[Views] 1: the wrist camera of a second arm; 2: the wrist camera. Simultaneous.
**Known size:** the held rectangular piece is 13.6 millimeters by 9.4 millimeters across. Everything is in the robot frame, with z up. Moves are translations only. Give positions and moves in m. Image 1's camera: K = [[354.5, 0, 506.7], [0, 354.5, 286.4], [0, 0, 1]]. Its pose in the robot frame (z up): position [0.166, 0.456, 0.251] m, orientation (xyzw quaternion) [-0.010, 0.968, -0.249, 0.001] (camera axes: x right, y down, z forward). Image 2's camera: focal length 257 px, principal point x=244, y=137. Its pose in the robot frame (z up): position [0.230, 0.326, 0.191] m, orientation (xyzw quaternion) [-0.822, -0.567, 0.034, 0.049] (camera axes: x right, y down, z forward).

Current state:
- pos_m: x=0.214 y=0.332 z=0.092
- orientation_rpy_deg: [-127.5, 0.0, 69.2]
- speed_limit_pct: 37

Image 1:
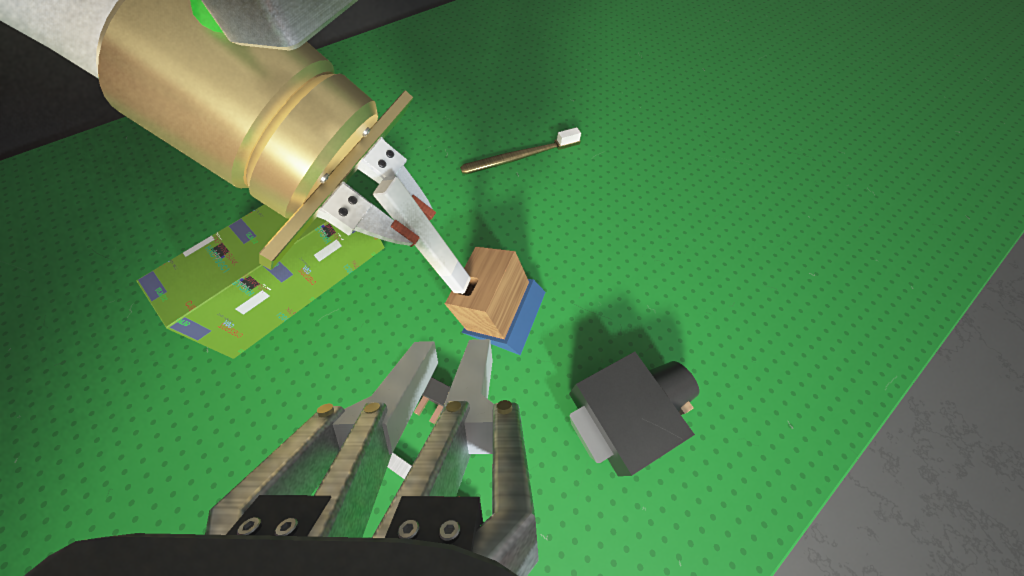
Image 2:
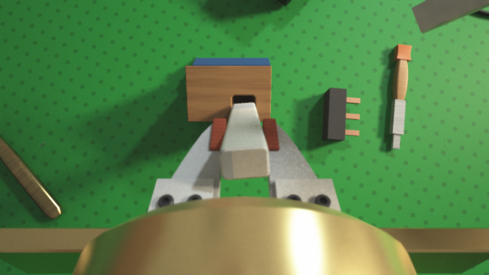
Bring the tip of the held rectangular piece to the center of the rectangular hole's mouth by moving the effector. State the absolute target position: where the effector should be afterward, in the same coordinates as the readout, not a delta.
x=0.210 y=0.333 z=0.093
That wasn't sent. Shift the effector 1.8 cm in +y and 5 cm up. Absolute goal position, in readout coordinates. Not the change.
x=0.214 y=0.350 z=0.142
